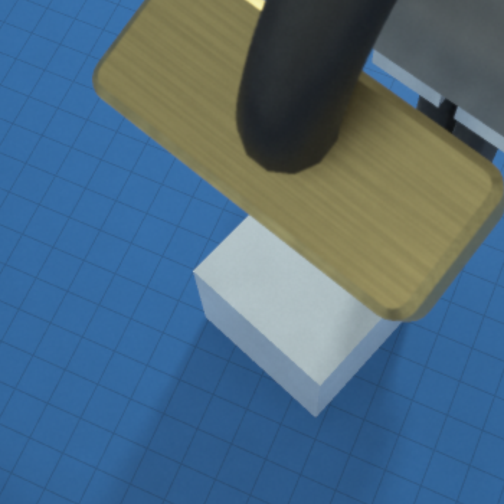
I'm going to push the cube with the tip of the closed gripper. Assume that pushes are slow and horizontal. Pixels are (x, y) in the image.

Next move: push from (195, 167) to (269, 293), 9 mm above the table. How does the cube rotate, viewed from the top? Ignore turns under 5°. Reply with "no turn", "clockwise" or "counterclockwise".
counterclockwise
